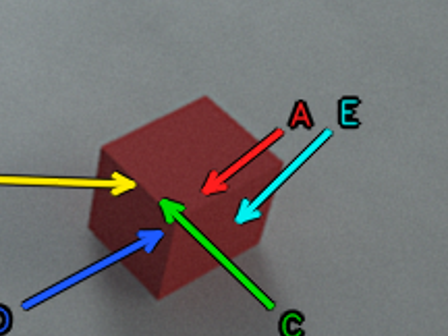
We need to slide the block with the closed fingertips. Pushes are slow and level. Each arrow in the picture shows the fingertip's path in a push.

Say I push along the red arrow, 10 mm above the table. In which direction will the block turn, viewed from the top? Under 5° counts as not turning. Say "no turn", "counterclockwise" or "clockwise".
no turn
